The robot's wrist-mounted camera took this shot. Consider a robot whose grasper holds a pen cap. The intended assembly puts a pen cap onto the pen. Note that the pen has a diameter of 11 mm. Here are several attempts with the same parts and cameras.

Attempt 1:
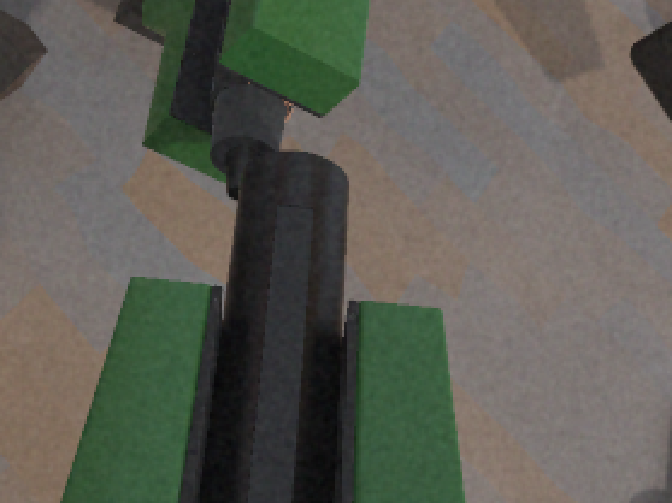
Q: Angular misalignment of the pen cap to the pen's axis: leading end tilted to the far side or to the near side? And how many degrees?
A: 4.1 degrees to the near side
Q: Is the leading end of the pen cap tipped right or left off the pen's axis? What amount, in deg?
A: 0.3 degrees left

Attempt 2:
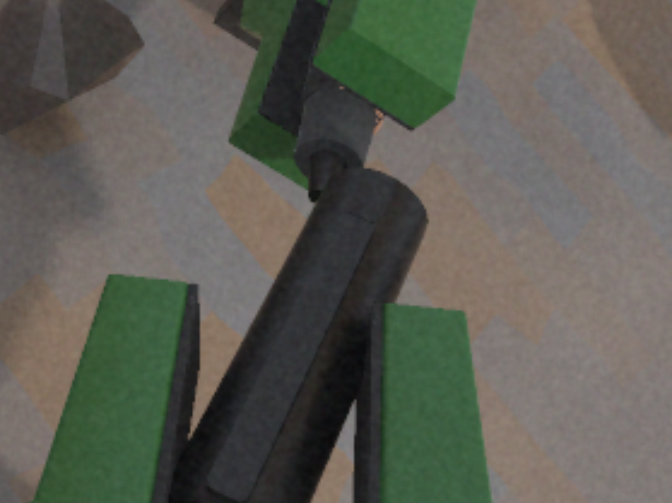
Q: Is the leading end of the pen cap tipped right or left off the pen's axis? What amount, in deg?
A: 11.3 degrees right

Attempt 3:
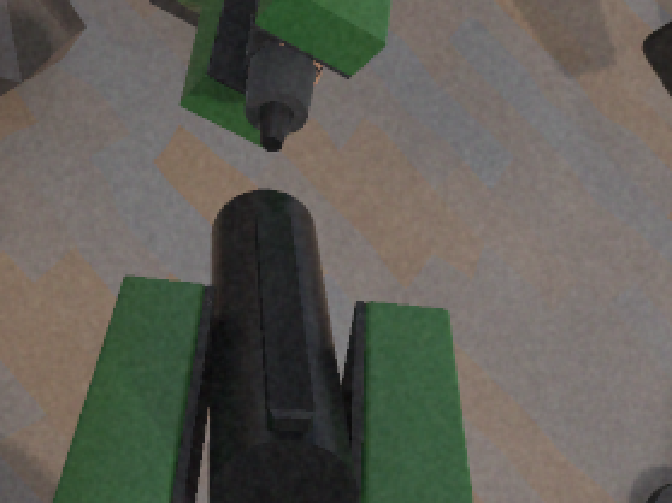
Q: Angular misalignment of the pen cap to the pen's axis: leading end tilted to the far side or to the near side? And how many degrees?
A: 22.5 degrees to the far side
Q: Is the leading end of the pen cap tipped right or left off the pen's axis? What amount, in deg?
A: 6.6 degrees left

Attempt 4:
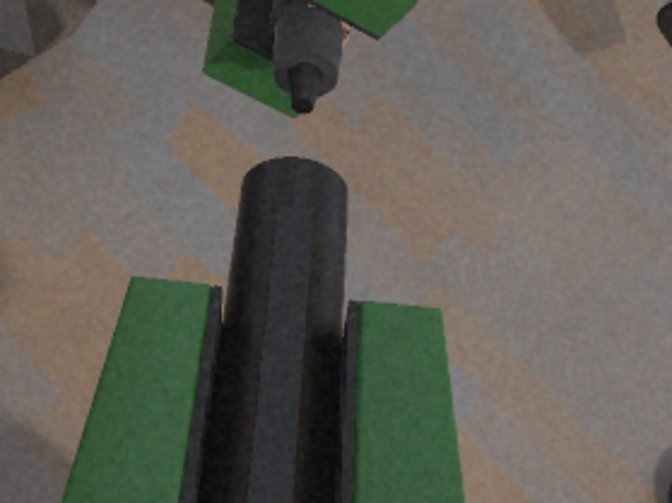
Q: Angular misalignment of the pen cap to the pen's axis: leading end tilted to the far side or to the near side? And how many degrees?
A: 0.0 degrees
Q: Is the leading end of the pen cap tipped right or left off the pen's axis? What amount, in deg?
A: 0.0 degrees

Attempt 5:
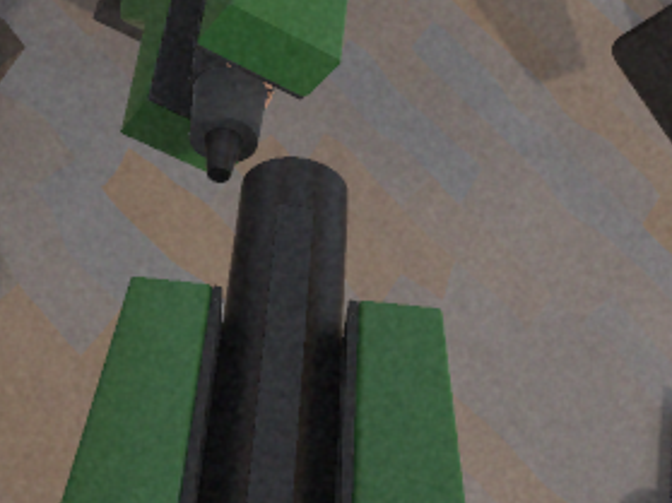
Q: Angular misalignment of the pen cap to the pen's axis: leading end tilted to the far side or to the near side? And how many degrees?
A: 0.0 degrees
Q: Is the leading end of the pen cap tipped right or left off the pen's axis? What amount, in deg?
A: 1.0 degrees right

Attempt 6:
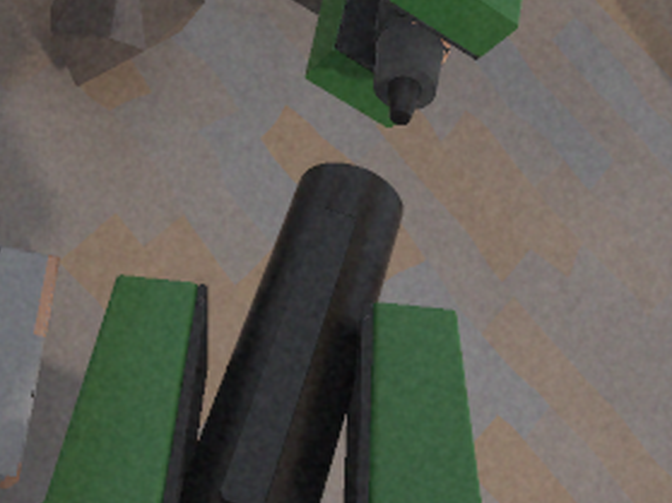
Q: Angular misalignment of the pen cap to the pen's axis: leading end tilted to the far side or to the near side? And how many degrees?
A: 0.3 degrees to the near side
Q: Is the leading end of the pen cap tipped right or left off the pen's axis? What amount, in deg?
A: 6.6 degrees right
